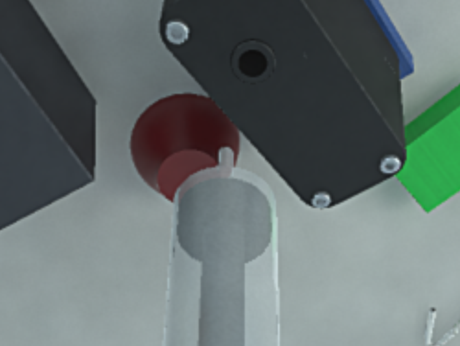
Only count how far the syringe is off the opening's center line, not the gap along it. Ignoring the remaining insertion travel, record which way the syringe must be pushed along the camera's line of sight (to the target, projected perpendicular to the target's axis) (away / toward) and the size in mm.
Toward, 2 mm

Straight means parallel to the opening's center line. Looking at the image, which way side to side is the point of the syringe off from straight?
Left

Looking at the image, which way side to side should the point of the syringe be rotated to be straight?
Right

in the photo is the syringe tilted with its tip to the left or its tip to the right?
left

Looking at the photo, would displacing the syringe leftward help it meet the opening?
No
